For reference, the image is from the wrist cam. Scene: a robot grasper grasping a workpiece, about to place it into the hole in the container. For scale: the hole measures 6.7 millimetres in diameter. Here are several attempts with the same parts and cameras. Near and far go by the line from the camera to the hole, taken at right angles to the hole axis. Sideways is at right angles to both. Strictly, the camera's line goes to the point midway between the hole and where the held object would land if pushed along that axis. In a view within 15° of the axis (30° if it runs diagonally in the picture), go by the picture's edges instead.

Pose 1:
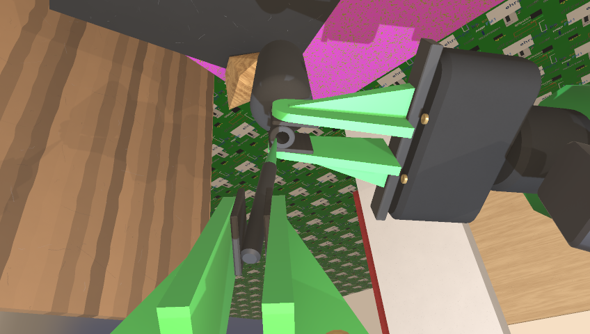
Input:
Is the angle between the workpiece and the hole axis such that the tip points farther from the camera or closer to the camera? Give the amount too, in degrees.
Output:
0°
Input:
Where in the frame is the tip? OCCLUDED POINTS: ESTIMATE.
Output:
(275, 138)
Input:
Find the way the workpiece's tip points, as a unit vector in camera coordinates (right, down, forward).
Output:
[0.06, -0.52, 0.85]
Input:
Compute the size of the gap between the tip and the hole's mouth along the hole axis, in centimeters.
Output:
0.0

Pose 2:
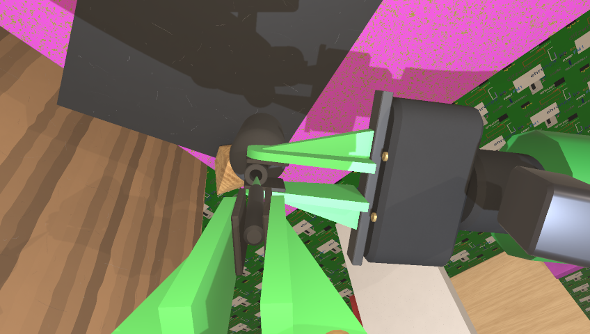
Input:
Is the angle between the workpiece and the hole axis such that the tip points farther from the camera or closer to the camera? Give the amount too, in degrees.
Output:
4° farther
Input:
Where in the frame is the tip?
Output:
(256, 177)
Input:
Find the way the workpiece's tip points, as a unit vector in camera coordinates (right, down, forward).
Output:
[-0.09, -0.19, 0.98]
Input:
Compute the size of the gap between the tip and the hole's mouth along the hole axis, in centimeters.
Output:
0.7

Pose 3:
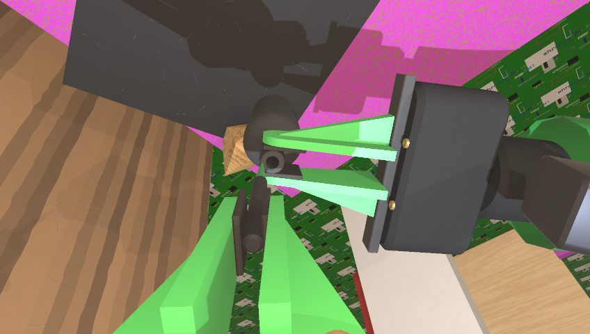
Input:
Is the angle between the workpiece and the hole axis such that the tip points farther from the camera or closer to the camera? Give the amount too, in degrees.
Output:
0°
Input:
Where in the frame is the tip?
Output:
(262, 163)
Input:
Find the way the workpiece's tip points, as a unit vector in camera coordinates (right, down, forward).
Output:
[-0.05, -0.31, 0.95]
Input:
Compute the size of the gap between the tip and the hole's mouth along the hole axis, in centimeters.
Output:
0.3

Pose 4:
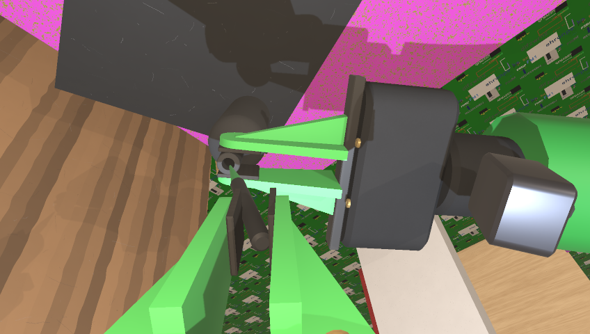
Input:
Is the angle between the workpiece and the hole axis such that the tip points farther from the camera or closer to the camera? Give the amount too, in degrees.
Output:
7° farther
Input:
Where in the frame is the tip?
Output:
(230, 166)
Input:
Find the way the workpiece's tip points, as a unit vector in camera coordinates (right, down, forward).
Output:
[-0.28, -0.29, 0.92]
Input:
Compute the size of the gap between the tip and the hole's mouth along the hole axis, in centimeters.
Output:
1.1

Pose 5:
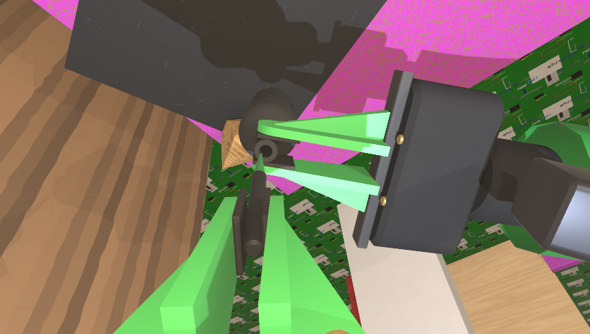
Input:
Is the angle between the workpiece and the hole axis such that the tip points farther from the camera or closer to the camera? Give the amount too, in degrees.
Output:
4° closer
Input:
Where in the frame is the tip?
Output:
(260, 154)
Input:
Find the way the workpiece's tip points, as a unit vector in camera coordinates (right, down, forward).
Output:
[-0.05, -0.39, 0.92]
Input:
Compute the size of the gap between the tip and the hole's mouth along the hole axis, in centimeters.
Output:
0.5
